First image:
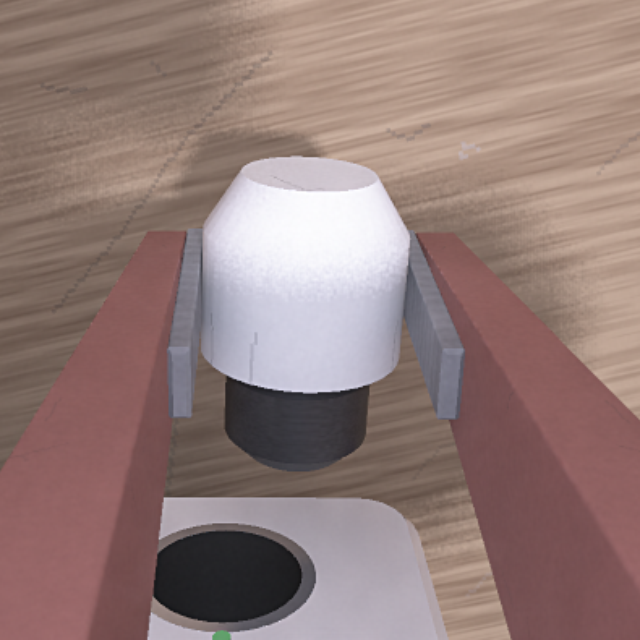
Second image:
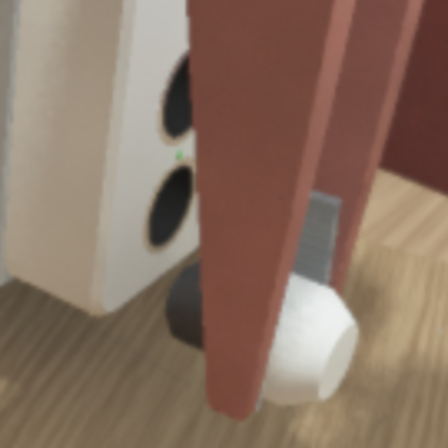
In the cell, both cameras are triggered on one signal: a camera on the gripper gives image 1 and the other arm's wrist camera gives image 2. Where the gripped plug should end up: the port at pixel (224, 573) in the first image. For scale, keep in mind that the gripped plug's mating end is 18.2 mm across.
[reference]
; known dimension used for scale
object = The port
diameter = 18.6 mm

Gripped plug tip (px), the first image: (293, 445)
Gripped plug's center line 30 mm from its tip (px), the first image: (306, 225)
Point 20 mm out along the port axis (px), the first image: (224, 422)
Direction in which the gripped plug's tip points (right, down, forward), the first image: [-0.04, 0.94, 0.33]
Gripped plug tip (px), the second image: (182, 293)
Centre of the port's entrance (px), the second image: (171, 205)
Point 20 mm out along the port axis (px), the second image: (254, 240)
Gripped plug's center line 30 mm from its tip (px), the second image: (309, 349)
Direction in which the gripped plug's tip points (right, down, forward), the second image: [-0.81, -0.32, 0.49]
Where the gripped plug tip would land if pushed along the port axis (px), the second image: (141, 275)
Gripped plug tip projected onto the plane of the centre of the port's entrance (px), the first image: (292, 514)
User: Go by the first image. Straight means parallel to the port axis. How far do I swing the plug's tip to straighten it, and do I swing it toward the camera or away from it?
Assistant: 2°, toward the camera
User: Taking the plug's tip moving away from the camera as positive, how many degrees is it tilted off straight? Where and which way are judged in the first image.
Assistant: 2°
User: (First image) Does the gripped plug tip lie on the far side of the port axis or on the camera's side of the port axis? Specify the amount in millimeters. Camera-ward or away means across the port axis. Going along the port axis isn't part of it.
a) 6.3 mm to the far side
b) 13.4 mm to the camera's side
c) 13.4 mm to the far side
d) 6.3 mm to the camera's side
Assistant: c
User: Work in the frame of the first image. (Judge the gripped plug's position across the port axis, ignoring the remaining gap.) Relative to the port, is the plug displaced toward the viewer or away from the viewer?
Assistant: Away from the viewer
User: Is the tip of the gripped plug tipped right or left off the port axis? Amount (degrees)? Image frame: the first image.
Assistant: Left, 2°
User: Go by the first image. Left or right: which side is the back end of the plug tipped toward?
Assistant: Right
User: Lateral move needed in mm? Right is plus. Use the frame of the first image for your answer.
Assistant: -8.5 mm
